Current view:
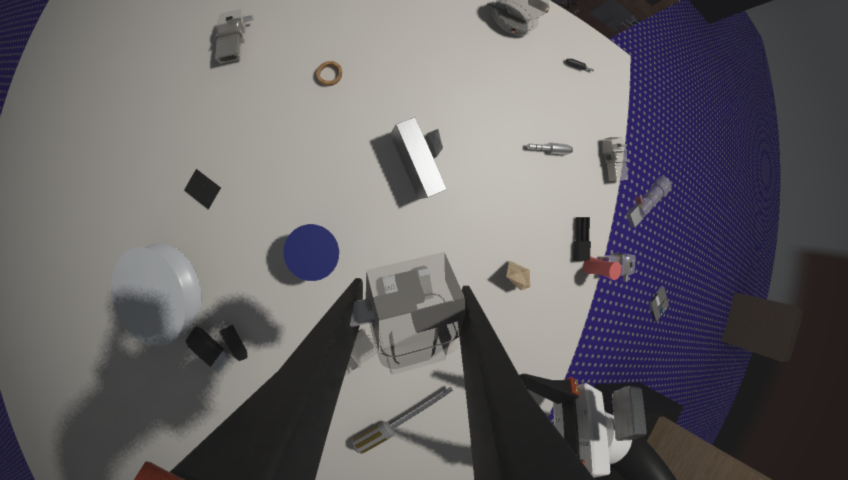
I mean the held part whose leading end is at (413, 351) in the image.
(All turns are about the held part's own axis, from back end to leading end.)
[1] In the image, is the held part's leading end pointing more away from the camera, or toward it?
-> away
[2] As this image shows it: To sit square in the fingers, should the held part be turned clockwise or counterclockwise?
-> clockwise
